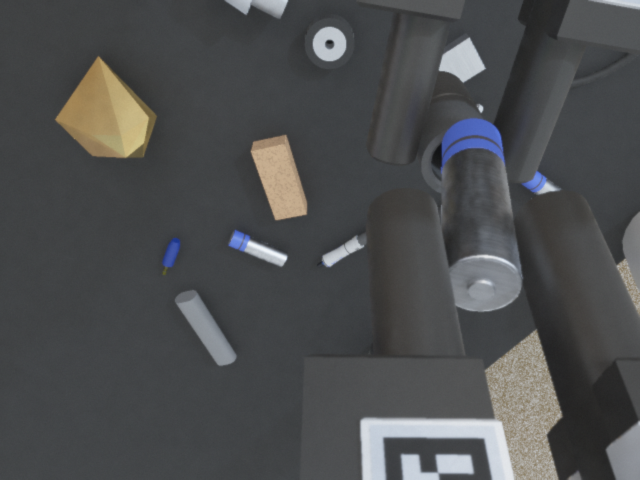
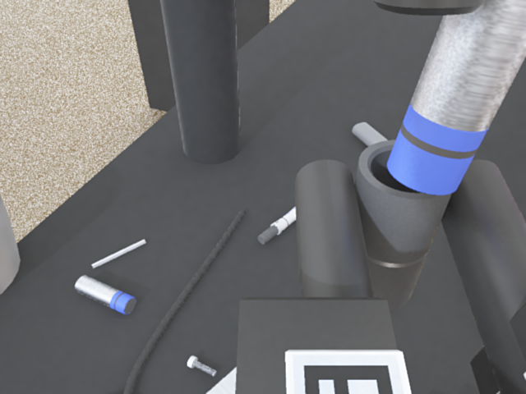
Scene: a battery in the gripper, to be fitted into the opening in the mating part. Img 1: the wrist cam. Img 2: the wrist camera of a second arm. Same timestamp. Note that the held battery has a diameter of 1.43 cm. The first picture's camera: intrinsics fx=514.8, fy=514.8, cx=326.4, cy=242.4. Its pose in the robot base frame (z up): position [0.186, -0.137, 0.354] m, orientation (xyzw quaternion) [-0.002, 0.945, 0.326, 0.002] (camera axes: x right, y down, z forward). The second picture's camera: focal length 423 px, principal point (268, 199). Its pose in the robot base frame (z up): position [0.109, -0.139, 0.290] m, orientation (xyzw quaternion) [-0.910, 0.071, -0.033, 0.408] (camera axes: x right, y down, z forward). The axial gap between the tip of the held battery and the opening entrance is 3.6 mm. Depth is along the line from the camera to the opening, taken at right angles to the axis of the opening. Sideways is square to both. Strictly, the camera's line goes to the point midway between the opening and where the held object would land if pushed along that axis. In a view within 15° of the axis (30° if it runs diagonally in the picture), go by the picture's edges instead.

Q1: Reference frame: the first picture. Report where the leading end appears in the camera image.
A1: (471, 143)
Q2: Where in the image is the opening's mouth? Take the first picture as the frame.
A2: (461, 162)
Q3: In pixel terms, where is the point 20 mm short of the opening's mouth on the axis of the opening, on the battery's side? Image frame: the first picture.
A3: (478, 202)
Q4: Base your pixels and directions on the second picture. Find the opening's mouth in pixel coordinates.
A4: (406, 167)
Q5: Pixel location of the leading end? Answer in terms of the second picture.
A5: (421, 175)
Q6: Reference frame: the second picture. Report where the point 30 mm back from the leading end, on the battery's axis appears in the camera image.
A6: (490, 20)
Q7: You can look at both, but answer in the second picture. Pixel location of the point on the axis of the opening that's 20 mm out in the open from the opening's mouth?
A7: (430, 83)
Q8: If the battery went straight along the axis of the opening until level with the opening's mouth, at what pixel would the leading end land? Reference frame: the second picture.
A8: (417, 188)
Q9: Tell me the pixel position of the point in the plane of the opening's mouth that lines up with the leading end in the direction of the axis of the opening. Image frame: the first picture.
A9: (468, 137)
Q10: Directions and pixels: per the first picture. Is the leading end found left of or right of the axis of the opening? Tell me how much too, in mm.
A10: right, 4 mm
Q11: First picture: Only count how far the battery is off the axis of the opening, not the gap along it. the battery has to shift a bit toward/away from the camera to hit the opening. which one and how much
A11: away, 6 mm
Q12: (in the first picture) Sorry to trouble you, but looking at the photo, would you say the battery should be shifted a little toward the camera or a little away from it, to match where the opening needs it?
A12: away
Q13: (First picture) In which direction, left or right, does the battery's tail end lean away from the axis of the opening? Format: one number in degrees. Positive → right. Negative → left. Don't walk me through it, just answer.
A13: -10.8
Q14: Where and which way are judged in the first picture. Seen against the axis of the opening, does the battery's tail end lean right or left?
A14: left
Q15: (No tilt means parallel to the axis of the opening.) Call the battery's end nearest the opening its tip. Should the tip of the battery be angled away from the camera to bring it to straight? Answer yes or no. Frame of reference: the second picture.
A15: yes
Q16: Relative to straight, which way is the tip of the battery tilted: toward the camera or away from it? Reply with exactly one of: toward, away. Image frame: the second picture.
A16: toward
